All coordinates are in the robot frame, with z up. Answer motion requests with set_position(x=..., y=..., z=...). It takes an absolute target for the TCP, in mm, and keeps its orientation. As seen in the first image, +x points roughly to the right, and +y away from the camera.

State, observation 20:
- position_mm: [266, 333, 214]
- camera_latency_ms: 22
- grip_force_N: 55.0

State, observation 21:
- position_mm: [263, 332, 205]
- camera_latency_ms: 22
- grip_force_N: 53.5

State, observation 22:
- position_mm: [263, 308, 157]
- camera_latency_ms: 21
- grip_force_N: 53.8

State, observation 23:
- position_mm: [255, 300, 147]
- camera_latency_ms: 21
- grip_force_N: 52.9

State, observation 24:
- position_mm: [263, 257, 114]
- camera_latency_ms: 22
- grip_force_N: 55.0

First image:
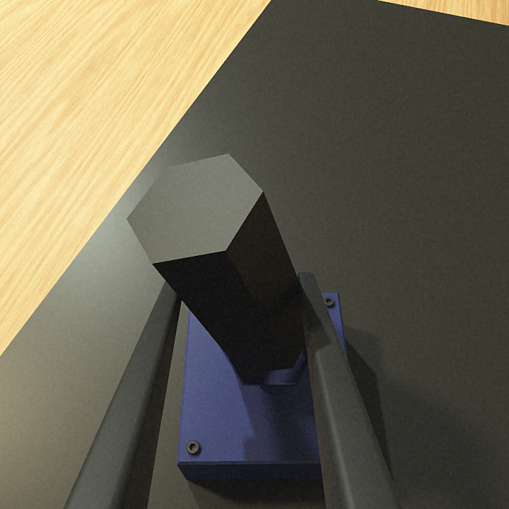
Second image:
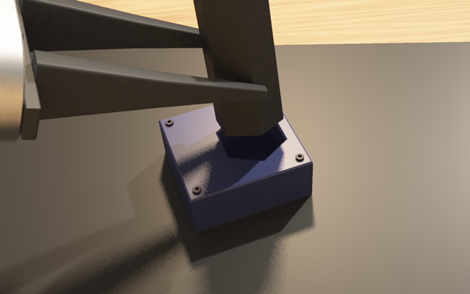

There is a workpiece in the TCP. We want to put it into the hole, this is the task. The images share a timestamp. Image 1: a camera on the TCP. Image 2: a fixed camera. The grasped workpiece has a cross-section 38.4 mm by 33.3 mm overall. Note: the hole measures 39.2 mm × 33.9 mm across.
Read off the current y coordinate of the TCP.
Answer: 257 mm
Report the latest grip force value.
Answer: 55.0 N
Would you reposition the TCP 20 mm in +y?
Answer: set_position(x=263, y=277, z=114)
